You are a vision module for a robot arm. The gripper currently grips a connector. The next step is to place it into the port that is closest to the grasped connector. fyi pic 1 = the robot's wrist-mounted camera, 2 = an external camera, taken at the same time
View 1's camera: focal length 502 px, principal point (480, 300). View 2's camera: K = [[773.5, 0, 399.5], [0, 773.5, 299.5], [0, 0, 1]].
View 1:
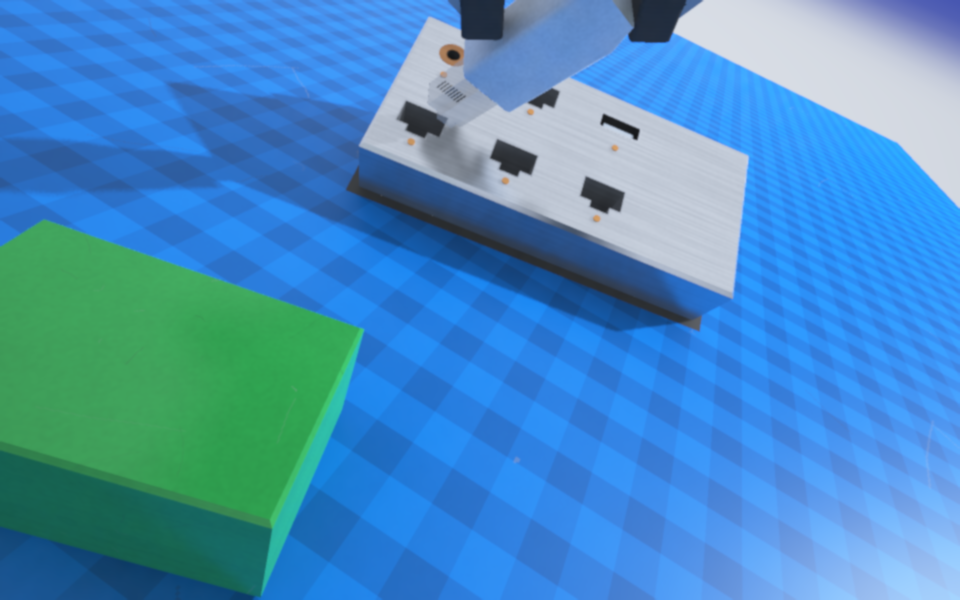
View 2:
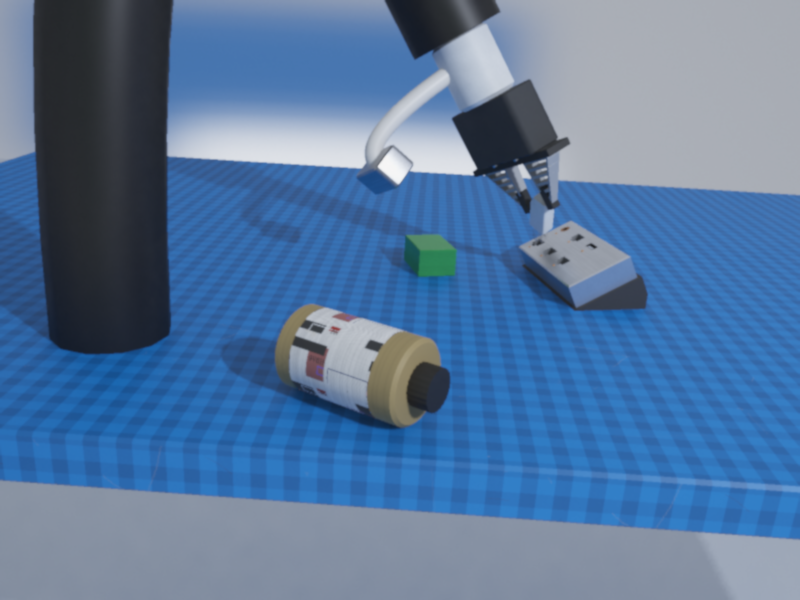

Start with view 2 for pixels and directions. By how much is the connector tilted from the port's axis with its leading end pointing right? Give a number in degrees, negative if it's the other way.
-15
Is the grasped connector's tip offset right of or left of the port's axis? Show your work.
Leading end at (539, 237), port at (538, 242)
Gap along the axis ≈ 6.1 mm
Pushed straight in, it lands at (542, 243)
Its miss has a component of 3.1 px right
Scale that way ≈ 1.18 px/mm
Offset = 3.1 / 1.18 = 2.6 mm
Answer: Right
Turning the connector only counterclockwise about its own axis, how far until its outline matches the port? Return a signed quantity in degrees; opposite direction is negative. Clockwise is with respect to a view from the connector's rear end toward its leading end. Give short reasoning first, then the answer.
Across its leading end, its midline runs from (535, 233) to (544, 241)
Matched to the port, that would run from (536, 232) to (542, 241)
So it's rolled about 17° counterclockwise
Answer: -17
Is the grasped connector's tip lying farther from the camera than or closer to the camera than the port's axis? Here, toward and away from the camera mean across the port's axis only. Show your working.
View 2: leading end at (539, 237), port at (538, 242)
View 1: leading end at (444, 106), port at (422, 118)
Let g be the gap along the axis, d the offset away from view 2's camera, and s the offset to the right in view 2
s ≈ 2.6 mm
In view 2 it looks 3.9 mm out along the axis: 0.92 g + 0.4 d = 3.9
In view 1 it looks 5.0 mm across the axis (right is positive): -0.89 d + 0.45 s = 5.0
Solving: g = 6.1 mm, d = -4.3 mm
Answer: Closer
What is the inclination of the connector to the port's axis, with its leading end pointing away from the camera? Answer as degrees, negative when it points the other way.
+31
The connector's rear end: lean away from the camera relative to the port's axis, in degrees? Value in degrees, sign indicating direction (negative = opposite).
-31
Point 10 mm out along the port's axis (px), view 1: (427, 91)
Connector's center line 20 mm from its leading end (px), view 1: (503, 67)
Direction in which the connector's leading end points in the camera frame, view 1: [-0.73, 0.20, 0.65]
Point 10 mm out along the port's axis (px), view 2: (534, 232)
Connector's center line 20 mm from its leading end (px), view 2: (541, 222)
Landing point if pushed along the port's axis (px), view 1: (441, 122)
